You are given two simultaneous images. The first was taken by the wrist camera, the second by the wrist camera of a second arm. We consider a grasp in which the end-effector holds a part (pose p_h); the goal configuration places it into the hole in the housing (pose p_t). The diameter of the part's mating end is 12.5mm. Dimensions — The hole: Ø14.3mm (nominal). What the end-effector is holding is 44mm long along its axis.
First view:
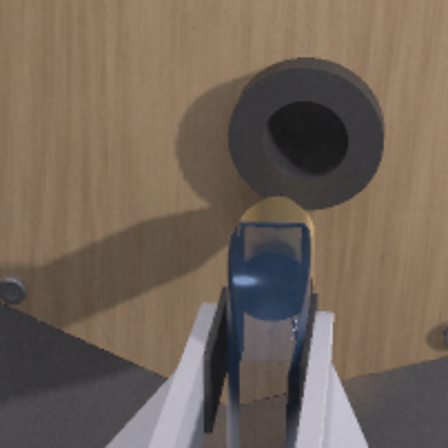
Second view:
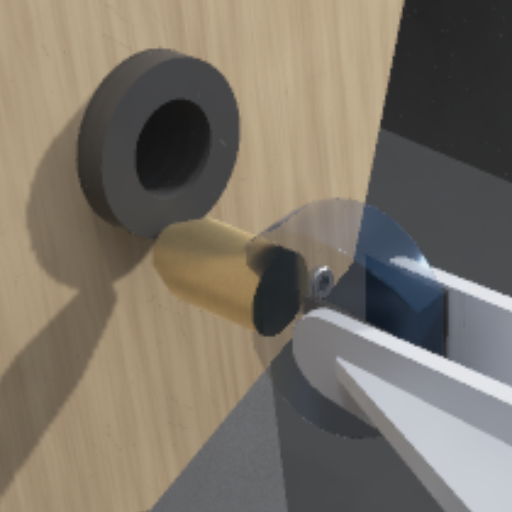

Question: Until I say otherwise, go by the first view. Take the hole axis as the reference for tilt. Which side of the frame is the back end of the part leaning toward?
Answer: Right
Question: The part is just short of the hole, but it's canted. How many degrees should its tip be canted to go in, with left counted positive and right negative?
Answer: -6°
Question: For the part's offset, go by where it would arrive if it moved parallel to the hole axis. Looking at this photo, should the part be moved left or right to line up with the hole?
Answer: It should be moved right.
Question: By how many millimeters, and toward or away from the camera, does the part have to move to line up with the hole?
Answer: 14.4 mm toward the camera.
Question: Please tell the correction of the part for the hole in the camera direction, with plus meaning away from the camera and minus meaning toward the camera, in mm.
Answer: -14.4 mm
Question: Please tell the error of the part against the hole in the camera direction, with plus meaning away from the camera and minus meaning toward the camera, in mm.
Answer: +14.4 mm
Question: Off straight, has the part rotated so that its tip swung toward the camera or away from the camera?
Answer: Toward the camera
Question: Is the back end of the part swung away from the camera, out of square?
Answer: Yes
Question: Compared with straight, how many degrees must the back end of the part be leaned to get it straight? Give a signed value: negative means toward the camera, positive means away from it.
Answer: -4°
